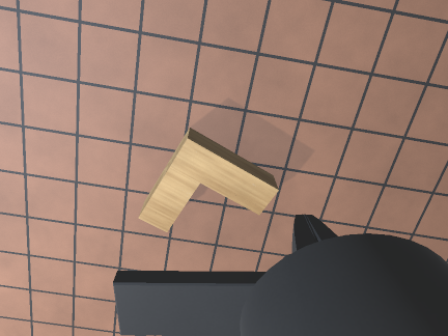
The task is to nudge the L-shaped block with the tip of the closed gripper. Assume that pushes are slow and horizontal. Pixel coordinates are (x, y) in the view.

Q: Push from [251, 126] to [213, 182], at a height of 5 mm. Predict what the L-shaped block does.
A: It slides, and turns clockwise by about 15° (seen from above).
